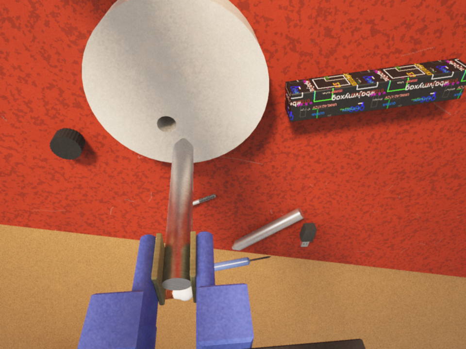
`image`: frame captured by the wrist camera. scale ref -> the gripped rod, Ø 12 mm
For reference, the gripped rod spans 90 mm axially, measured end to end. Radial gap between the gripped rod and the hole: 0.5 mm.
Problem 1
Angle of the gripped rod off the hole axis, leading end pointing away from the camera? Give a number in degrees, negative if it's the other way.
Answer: -4
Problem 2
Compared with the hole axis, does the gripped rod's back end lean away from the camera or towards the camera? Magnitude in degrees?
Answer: 4° away
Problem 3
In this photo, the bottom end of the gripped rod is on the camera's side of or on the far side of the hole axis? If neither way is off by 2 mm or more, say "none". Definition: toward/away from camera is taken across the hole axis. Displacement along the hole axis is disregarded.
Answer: Camera's side
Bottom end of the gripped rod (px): [183, 140]
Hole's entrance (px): [166, 124]
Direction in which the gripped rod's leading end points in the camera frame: [-0.08, -0.73, 0.68]
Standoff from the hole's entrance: 23.8 mm
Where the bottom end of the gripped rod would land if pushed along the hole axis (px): [184, 119]
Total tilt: 4°
